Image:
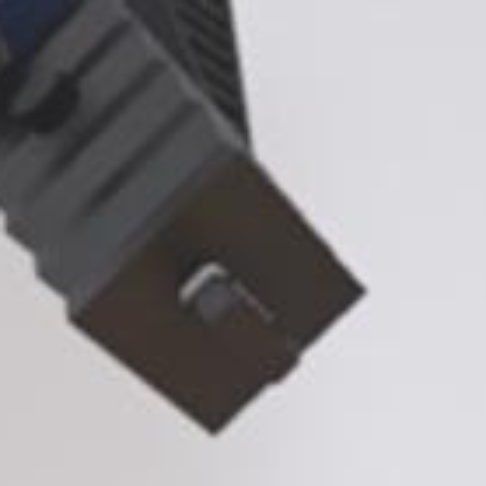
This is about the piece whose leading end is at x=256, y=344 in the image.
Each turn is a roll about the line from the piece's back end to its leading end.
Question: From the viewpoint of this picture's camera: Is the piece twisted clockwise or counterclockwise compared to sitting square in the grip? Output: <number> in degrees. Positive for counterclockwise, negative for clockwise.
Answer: -11.0
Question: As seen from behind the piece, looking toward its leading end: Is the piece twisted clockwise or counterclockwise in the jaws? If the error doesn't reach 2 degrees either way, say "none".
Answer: Counterclockwise
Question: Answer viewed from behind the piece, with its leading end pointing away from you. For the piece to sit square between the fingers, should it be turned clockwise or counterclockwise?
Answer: Clockwise
